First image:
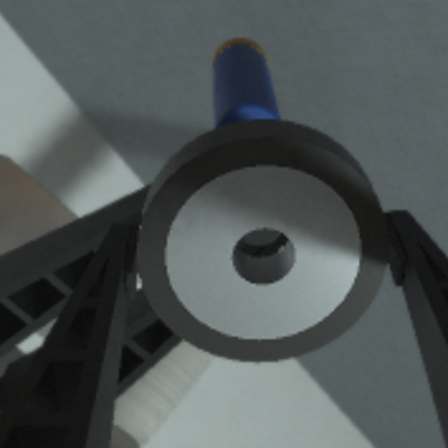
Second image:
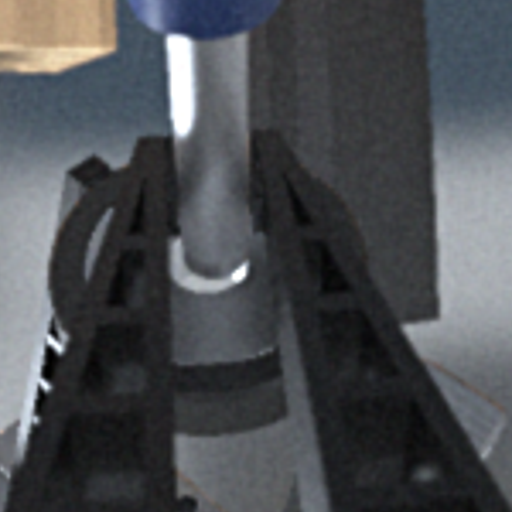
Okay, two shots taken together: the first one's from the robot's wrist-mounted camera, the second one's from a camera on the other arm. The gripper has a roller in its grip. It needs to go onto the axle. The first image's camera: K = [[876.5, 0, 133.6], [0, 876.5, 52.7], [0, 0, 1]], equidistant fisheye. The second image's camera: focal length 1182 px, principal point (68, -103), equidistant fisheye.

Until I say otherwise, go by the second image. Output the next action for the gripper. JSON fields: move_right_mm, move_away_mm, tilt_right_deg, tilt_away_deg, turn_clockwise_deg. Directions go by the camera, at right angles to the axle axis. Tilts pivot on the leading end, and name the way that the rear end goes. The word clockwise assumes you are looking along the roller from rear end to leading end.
{"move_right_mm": 1.0, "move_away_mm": 0.8, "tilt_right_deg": 0, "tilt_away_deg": 0, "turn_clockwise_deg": 0}
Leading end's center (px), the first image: (260, 231)
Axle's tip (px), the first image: (259, 223)
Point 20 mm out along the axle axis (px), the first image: (266, 278)
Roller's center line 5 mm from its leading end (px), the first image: (262, 243)
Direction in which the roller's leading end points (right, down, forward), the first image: [0.08, -0.23, 0.97]
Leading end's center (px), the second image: (207, 259)
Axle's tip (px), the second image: (215, 253)
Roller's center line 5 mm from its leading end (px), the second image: (208, 281)
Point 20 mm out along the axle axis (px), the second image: (217, 335)
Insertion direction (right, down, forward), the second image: [-0.11, -0.80, -0.59]
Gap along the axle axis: 0.2 mm
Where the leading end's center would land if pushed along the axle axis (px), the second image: (207, 258)
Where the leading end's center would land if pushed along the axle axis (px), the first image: (260, 230)

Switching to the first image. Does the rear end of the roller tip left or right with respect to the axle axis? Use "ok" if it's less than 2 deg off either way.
ok
